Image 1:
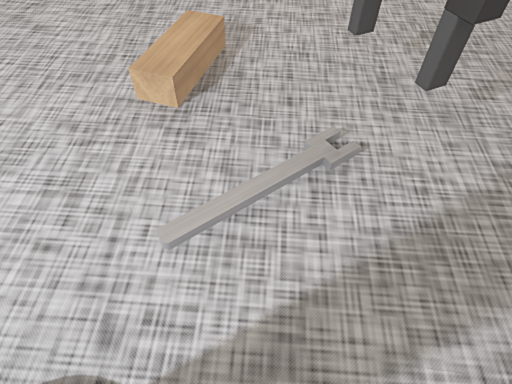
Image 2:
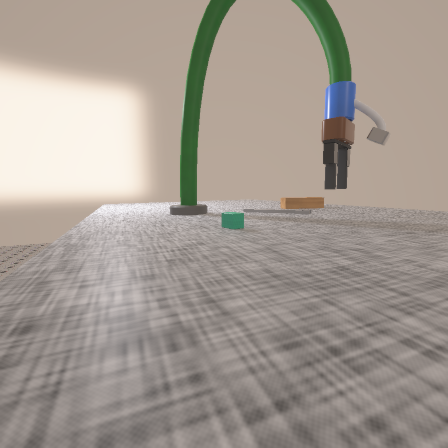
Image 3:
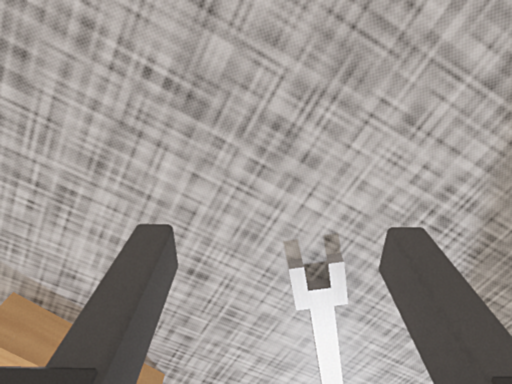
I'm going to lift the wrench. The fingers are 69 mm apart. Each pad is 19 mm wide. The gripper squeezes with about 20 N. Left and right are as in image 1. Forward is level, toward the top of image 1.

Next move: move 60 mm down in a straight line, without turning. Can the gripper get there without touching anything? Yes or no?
No
